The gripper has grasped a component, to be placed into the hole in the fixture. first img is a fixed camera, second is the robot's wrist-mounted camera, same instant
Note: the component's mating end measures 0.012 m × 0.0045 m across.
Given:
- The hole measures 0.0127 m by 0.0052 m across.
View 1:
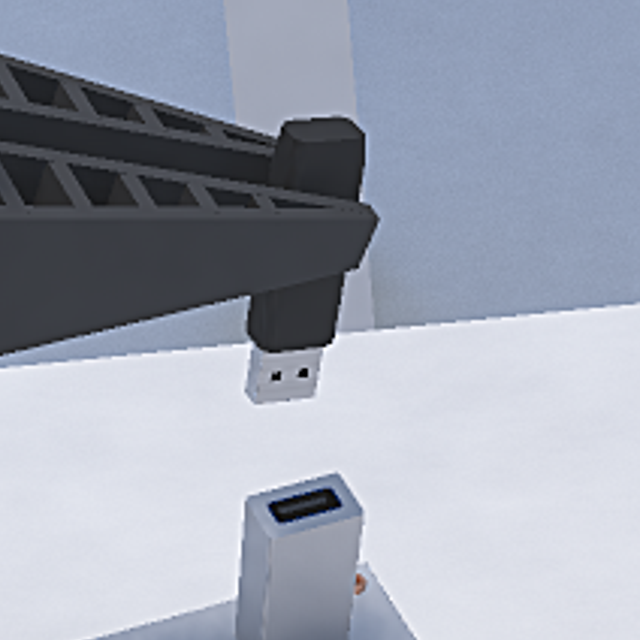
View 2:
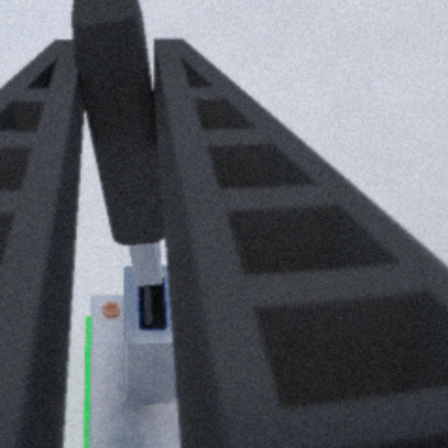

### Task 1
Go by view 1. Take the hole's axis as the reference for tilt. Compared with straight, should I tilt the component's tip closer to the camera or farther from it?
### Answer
Farther from the camera.
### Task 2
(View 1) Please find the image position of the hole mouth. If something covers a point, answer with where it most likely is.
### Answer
[304, 505]
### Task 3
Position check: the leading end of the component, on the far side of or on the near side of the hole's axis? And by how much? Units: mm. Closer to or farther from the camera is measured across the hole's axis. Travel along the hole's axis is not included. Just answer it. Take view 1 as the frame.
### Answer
near side, 1.5 mm
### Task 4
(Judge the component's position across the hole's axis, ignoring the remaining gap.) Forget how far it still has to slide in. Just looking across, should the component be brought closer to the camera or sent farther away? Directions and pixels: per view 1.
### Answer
farther away
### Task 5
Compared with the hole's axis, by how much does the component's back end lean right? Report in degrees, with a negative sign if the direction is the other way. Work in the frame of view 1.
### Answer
4
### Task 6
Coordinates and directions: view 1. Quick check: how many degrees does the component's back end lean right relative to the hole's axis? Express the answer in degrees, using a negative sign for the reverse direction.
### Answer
4
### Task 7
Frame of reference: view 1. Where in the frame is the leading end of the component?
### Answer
[279, 395]
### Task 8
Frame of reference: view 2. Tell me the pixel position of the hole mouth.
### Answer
[152, 303]
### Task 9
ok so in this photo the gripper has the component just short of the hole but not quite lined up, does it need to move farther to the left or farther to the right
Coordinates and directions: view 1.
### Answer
farther to the right
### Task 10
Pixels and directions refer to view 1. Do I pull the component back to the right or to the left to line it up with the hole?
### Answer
right
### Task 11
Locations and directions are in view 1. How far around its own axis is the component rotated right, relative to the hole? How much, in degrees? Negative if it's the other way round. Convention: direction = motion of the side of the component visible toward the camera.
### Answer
0
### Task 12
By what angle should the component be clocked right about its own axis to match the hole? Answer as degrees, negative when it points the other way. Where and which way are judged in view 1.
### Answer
0
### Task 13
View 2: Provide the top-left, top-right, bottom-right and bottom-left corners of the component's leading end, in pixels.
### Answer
[135, 236], [159, 233], [162, 284], [136, 287]
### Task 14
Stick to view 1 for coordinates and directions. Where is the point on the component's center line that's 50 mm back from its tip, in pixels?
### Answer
[321, 142]
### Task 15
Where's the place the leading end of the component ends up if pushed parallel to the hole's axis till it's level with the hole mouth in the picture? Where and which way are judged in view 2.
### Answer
[144, 329]
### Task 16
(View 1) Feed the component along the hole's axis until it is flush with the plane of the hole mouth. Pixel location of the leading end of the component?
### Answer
[269, 507]
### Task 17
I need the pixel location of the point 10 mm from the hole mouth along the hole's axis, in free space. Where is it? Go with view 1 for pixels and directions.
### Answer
[308, 466]
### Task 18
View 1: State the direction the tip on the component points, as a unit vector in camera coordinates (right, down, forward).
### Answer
[-0.11, 0.84, 0.54]
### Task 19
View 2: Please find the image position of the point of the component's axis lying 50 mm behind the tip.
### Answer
[106, 14]
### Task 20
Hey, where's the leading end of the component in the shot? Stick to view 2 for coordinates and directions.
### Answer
[148, 259]
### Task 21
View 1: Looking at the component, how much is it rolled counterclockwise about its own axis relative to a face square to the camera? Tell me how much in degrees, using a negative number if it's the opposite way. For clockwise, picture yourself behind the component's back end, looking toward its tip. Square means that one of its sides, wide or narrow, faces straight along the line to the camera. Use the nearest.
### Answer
30
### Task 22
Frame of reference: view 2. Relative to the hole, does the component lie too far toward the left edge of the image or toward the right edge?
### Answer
It lies too far toward the left edge.
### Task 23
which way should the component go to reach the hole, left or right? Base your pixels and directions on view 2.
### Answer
right
